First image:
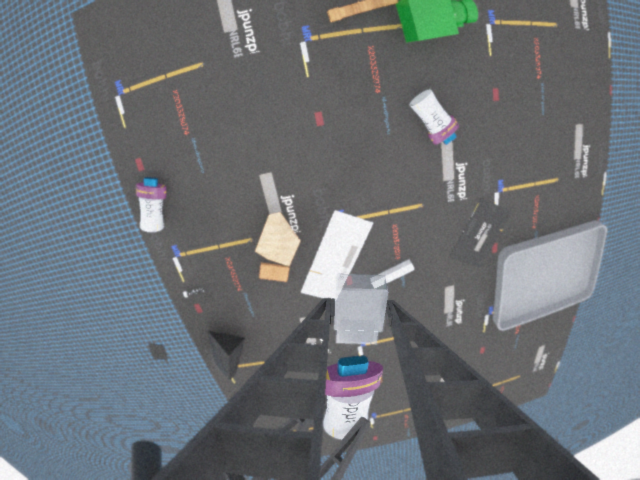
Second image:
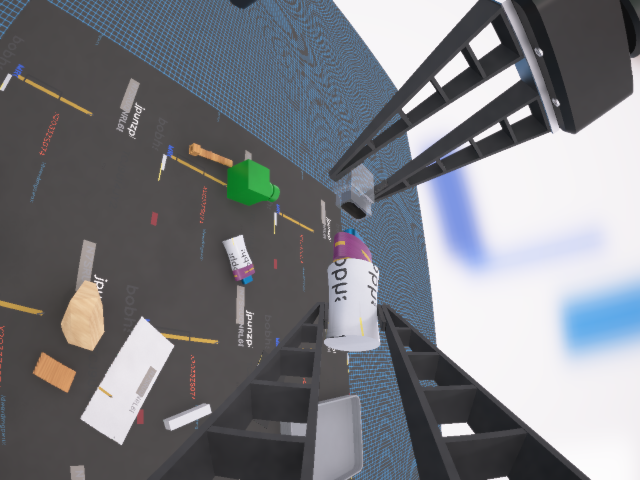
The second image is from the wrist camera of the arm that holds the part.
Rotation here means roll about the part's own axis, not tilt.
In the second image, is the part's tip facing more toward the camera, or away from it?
Away
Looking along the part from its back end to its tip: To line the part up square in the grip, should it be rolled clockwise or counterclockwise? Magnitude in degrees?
28° clockwise
